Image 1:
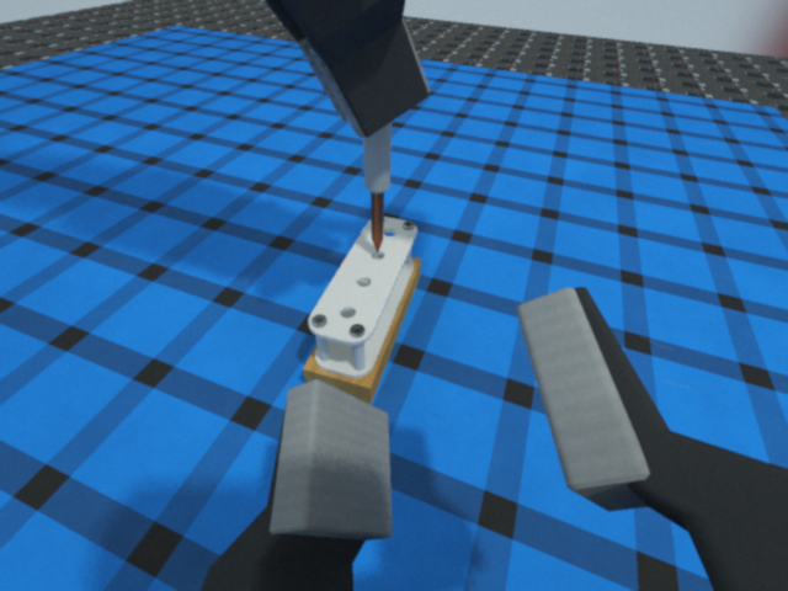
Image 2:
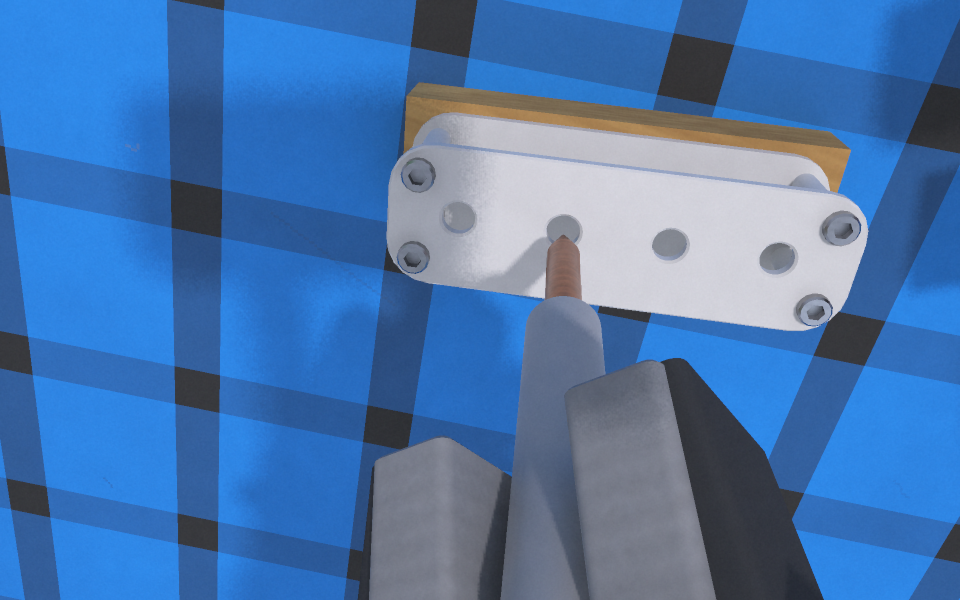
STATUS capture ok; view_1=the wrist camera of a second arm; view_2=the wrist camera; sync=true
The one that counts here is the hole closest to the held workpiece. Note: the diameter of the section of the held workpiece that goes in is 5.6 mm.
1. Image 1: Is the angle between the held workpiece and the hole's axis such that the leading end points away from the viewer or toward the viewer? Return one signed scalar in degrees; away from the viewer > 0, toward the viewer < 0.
1
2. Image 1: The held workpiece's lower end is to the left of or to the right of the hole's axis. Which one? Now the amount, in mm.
Left, 0.1 mm
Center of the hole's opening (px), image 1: (377, 255)
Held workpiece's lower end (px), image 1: (377, 252)
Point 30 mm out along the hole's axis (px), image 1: (377, 199)
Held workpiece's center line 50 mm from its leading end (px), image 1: (377, 150)
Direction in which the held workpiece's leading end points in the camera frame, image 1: [-0.03, 0.70, 0.72]
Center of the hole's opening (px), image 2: (563, 232)
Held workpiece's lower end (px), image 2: (563, 236)
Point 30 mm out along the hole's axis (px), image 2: (560, 306)
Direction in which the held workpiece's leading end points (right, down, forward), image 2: [0.09, -0.45, 0.89]
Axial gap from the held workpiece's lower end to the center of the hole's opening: 1.8 mm
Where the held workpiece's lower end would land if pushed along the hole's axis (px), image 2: (563, 233)
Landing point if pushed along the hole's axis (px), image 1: (377, 255)
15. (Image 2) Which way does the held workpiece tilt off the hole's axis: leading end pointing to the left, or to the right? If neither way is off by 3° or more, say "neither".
neither
